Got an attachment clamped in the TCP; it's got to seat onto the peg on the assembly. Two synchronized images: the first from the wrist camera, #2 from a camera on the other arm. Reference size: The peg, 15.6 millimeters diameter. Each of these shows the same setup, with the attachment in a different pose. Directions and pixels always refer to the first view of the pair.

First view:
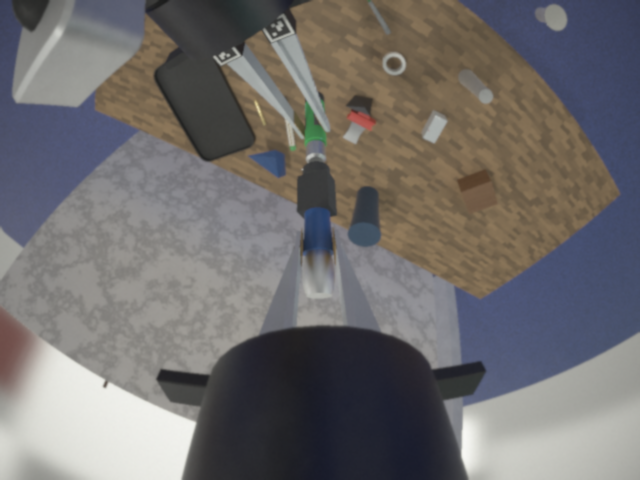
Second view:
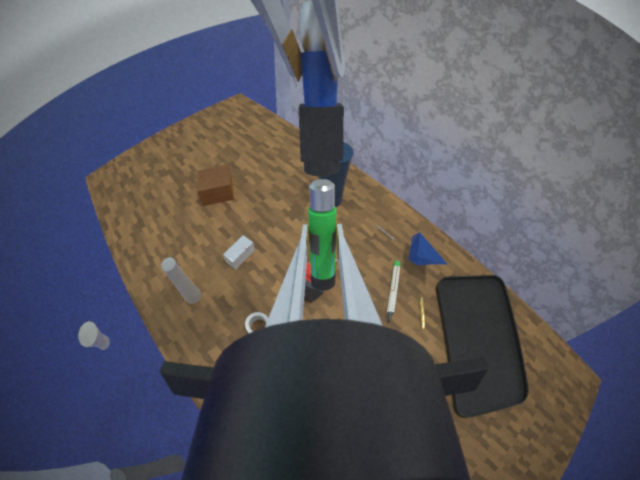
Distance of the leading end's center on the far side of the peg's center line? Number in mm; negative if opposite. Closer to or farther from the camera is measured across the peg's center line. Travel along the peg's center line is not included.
0.0
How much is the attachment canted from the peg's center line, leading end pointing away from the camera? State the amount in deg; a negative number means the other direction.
0.0
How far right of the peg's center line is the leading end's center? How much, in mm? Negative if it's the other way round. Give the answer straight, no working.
0.0
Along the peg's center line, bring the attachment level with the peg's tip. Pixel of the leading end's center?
[316, 161]

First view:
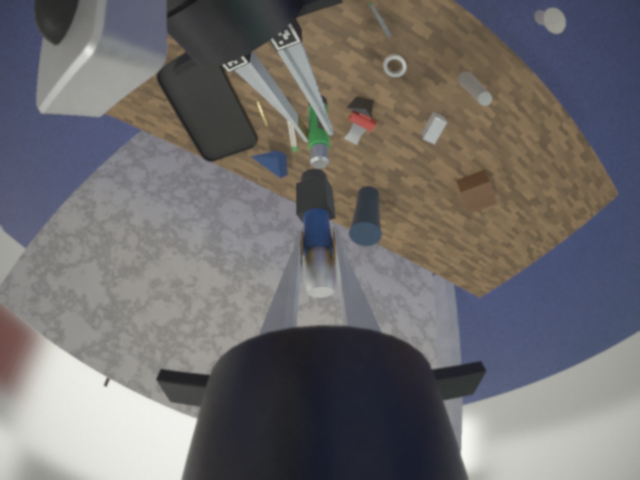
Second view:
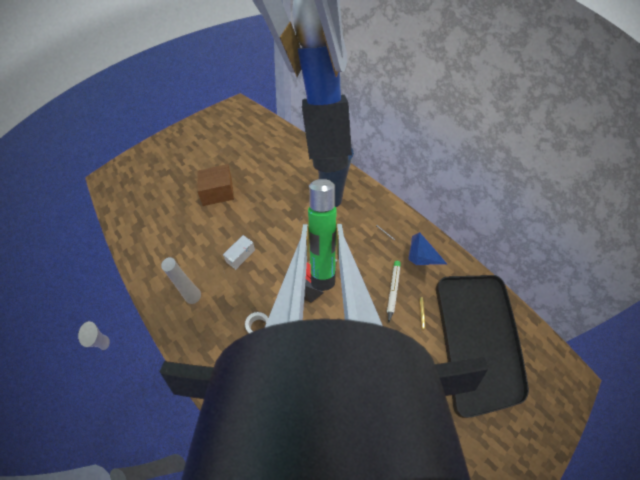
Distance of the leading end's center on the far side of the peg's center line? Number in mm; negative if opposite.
2.4
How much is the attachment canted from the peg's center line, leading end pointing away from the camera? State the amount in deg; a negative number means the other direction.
10.2
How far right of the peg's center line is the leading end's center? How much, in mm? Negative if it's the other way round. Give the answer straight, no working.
-5.0
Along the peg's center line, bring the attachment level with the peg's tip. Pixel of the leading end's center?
[313, 166]

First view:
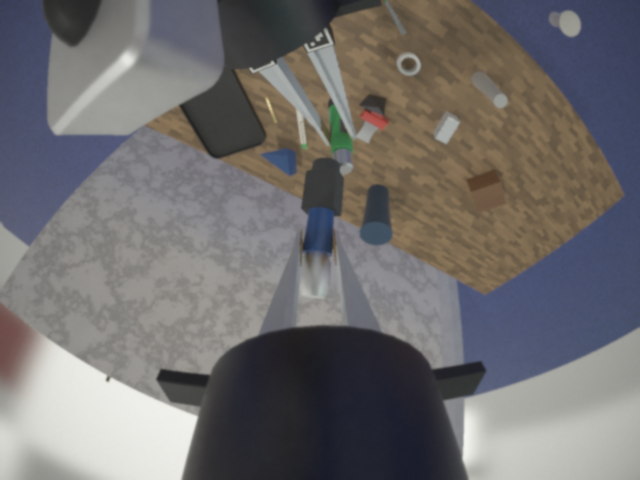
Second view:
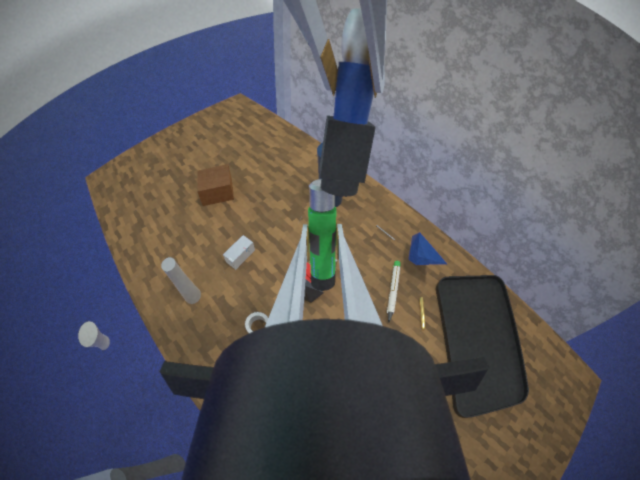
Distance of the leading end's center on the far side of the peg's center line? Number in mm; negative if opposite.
-10.9
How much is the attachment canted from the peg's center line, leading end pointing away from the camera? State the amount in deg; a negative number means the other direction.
-4.1
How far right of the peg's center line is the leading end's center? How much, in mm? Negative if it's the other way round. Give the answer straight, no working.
-13.0
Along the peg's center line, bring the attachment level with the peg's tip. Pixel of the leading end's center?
[326, 163]

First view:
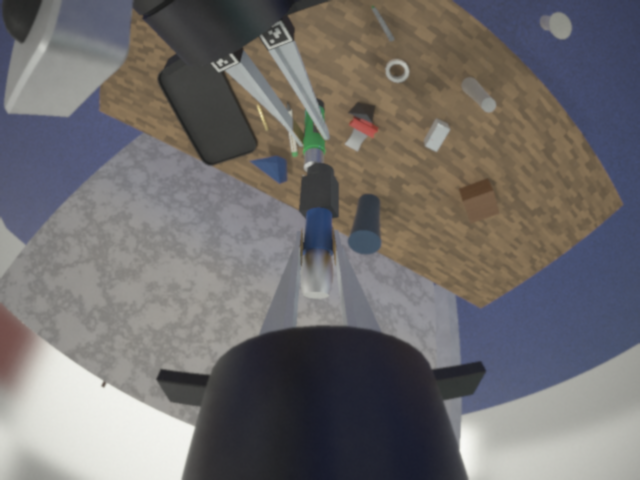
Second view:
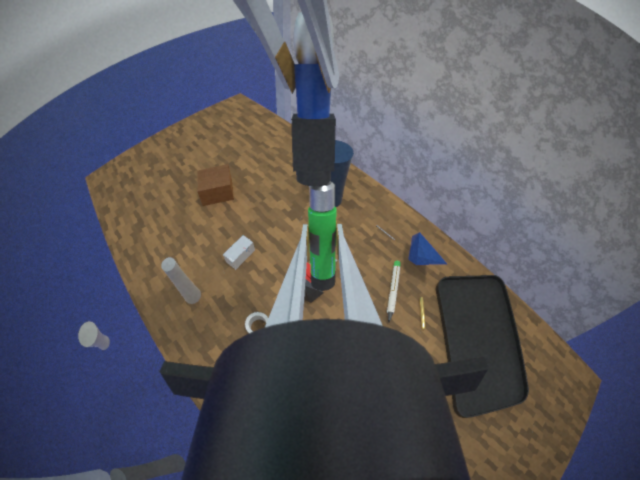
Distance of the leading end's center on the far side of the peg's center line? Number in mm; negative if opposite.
-0.1
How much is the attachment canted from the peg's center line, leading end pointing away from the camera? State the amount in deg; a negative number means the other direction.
1.4
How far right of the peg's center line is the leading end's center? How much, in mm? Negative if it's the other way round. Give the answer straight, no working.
5.3
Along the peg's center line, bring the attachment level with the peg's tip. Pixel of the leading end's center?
[320, 169]

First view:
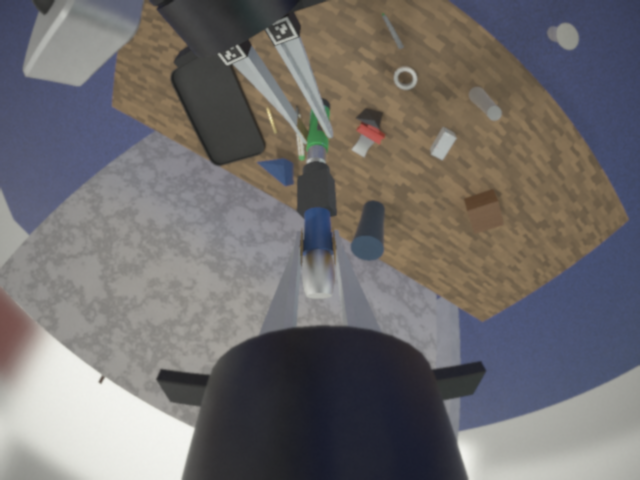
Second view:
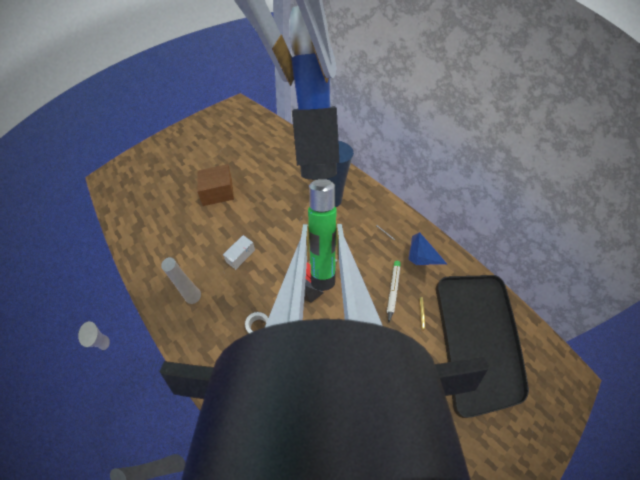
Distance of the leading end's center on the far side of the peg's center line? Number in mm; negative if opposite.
-3.2
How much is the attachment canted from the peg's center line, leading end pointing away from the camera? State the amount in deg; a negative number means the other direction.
-2.8
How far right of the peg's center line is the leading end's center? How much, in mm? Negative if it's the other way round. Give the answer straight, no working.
0.4
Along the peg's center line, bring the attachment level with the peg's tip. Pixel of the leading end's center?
[316, 163]

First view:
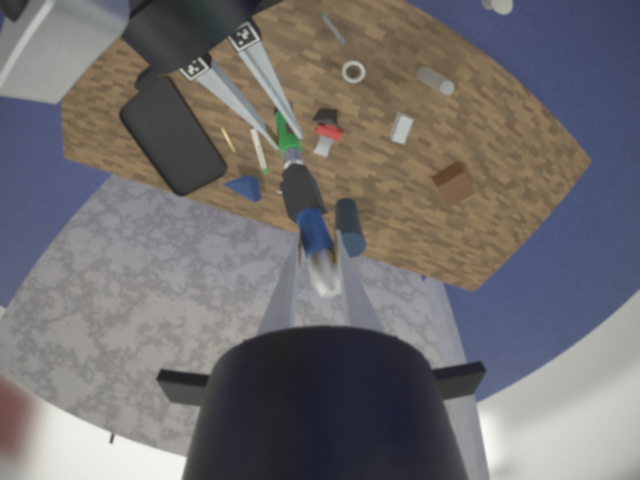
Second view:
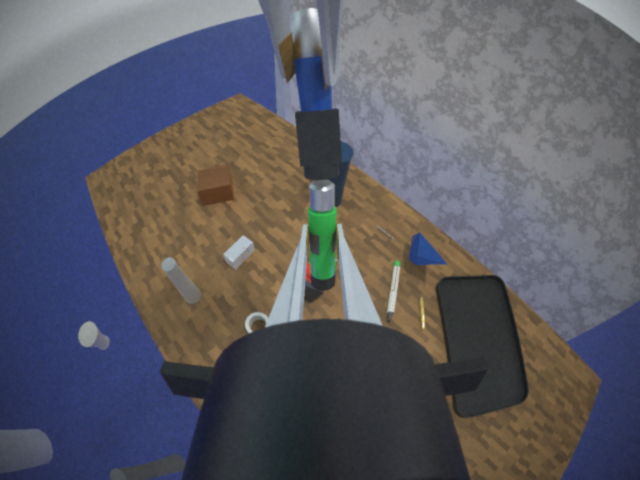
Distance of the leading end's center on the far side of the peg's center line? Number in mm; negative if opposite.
0.0
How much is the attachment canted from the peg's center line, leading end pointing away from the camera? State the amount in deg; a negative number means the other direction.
-3.9
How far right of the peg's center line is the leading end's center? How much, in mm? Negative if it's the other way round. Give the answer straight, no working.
-0.1
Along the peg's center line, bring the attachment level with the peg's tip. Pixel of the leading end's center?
[294, 168]
